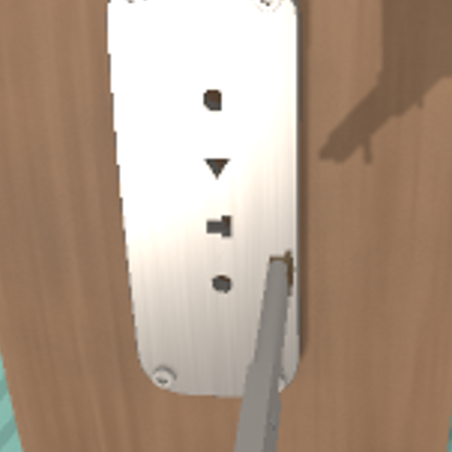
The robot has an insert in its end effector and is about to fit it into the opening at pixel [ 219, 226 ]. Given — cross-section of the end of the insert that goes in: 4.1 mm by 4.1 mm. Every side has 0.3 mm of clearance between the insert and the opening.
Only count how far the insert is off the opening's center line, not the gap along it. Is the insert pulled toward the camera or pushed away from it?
pulled
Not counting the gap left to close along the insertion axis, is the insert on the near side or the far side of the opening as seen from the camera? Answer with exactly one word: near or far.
near
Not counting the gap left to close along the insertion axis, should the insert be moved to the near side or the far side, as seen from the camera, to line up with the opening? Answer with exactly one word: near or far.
far
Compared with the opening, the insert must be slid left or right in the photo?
Left
